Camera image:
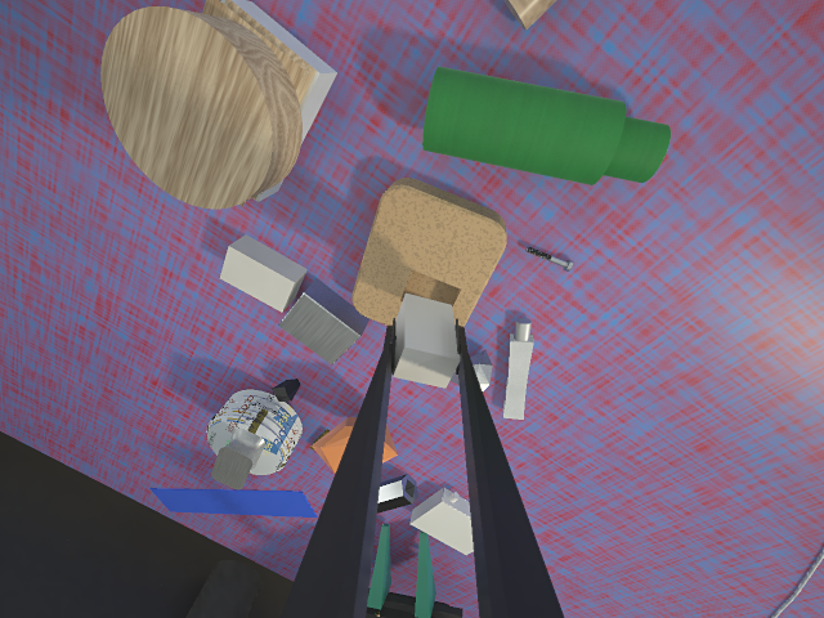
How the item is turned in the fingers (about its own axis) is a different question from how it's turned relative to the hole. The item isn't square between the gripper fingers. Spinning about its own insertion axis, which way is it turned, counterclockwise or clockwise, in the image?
clockwise
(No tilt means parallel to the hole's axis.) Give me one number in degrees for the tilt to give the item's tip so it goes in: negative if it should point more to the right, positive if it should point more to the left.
-11.2°
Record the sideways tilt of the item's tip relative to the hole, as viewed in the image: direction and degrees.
Left, 11.2°
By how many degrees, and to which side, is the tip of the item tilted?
11.2° to the left
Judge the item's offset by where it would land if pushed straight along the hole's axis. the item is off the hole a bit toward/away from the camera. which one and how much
away, 2 mm
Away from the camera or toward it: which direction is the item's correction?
Toward the camera.
